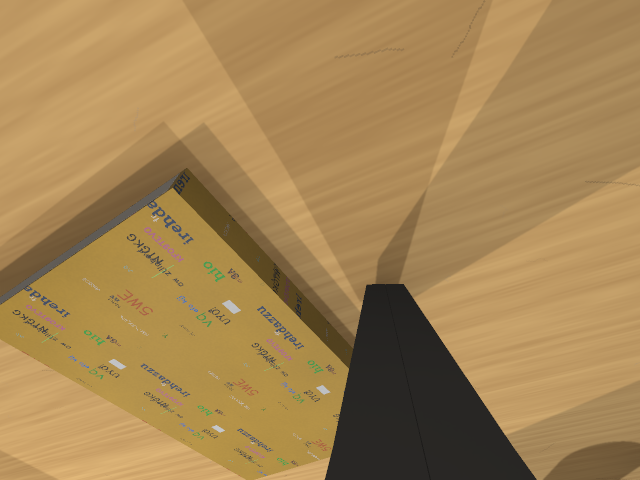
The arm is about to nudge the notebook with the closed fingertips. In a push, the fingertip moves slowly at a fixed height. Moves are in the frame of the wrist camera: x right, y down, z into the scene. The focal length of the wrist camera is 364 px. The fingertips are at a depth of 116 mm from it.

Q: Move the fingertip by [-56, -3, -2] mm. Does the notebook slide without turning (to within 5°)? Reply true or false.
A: false

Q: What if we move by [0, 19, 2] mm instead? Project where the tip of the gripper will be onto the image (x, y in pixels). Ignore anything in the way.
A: [380, 360]
